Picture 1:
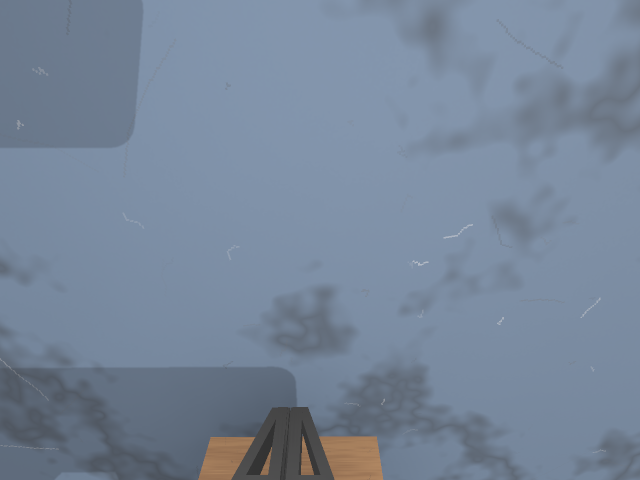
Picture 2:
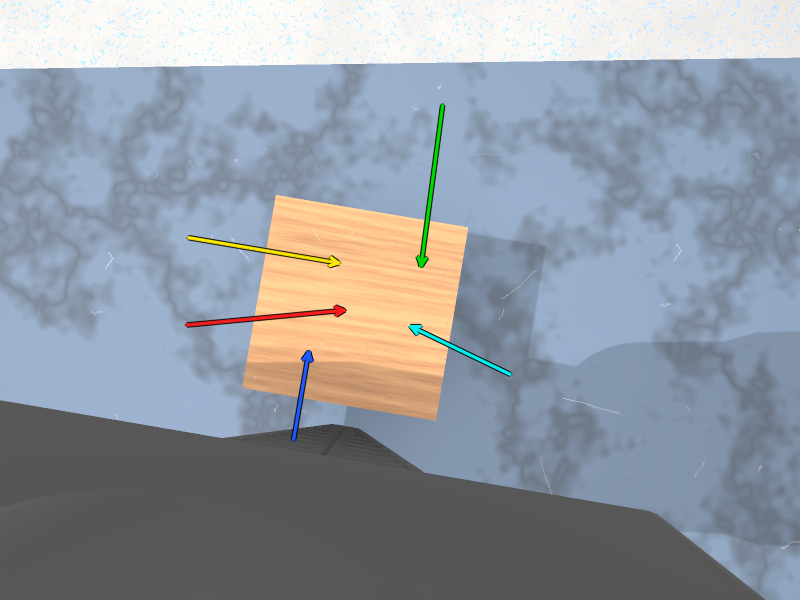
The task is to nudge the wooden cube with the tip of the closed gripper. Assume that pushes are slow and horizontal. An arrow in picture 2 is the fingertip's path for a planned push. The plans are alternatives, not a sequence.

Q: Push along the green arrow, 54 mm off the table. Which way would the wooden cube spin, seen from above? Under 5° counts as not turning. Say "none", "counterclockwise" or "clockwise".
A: clockwise

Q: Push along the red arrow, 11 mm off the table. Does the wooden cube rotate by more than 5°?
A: No.

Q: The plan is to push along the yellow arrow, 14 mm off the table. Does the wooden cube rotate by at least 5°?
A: Yes.
